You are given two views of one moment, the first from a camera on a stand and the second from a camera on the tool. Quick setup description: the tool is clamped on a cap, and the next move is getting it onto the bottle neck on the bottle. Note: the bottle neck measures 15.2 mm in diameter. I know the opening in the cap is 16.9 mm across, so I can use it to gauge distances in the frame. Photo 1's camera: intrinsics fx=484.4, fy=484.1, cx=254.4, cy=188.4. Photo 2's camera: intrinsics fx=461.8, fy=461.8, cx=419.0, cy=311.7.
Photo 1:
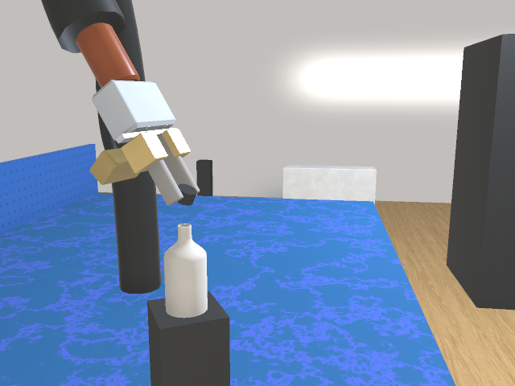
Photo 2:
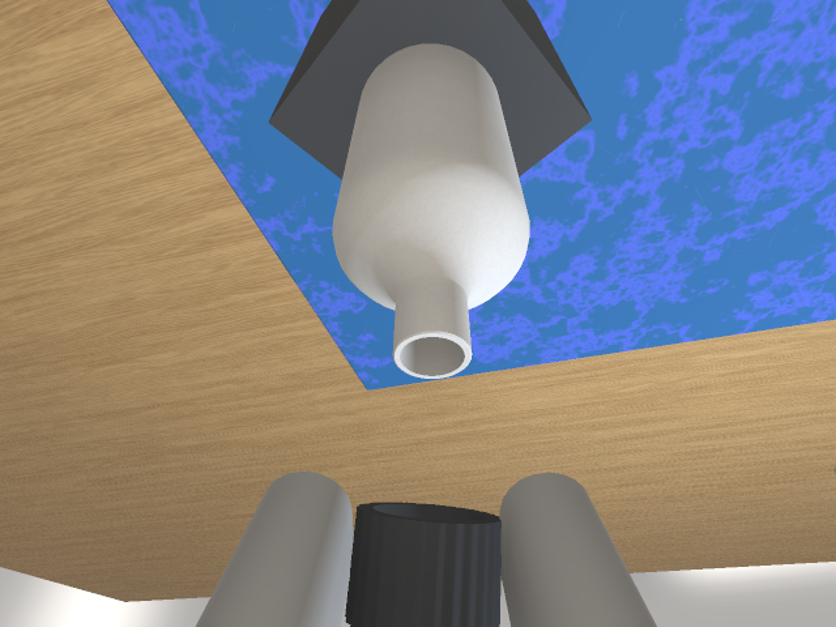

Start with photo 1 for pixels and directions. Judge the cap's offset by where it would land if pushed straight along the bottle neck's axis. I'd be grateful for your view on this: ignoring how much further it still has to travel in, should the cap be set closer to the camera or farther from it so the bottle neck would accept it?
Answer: farther
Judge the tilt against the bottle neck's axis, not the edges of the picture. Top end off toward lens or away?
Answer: toward
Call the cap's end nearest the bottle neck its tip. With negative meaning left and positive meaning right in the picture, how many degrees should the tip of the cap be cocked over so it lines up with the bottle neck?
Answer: 18.9°
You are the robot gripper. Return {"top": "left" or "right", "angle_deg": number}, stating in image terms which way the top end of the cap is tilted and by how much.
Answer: {"top": "right", "angle_deg": 18.9}
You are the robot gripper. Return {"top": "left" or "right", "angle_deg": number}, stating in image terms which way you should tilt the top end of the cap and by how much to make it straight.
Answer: {"top": "left", "angle_deg": 18.9}
